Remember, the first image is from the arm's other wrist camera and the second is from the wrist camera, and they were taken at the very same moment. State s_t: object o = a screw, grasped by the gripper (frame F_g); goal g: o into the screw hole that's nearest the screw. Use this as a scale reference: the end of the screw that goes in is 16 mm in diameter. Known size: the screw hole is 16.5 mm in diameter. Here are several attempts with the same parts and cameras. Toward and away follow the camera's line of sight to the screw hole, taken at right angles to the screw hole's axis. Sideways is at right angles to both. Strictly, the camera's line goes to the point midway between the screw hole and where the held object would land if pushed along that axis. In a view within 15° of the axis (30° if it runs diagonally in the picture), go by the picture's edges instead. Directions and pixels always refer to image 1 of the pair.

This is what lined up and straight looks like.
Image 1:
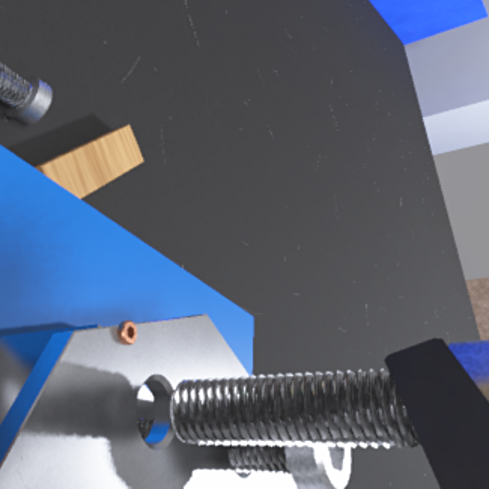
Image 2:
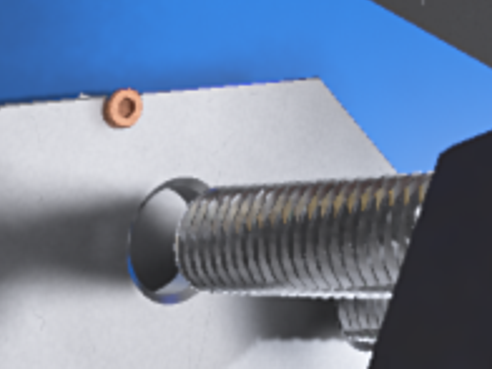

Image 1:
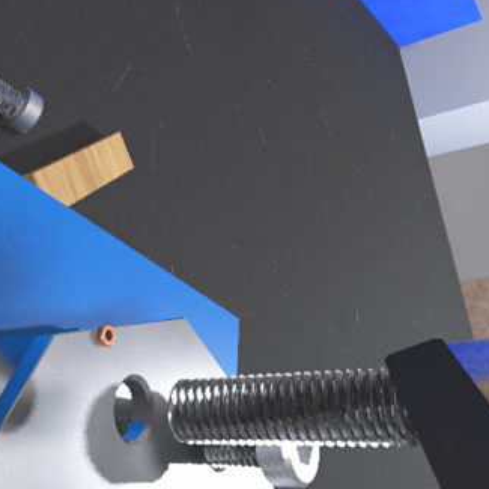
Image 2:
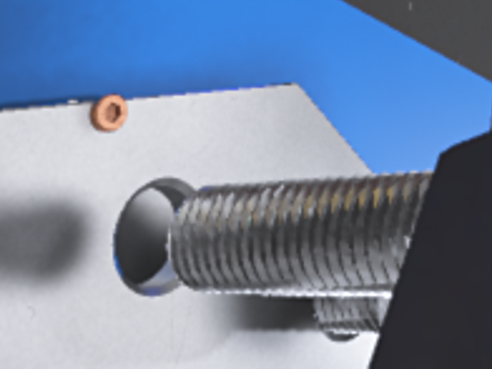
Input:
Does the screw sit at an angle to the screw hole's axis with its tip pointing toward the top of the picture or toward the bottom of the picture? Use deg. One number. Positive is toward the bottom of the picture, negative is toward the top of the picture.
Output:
0

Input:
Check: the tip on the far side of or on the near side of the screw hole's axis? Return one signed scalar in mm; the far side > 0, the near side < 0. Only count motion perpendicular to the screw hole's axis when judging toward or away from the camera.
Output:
-6.9
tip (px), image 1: [182, 410]
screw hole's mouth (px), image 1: [134, 409]
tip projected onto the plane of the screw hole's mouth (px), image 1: [119, 411]

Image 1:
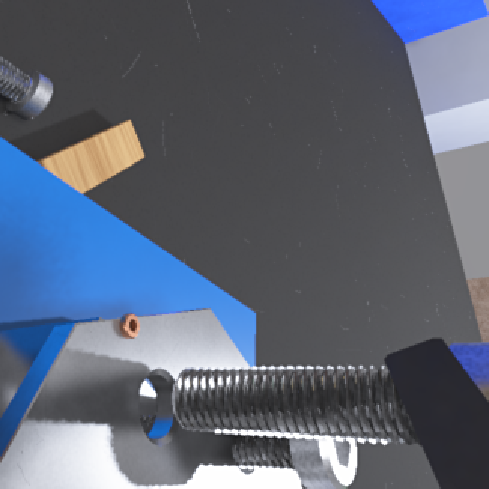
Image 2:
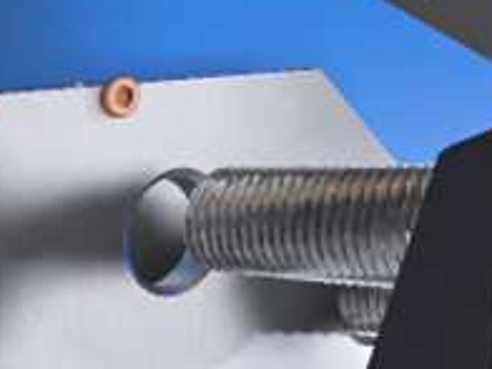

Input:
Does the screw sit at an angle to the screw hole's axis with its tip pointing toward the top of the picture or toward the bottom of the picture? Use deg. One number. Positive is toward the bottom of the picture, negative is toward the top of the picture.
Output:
-3

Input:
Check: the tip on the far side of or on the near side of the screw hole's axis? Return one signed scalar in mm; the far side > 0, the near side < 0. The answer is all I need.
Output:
3.8
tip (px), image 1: [187, 398]
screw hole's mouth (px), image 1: [160, 405]
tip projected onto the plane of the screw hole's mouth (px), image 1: [168, 398]
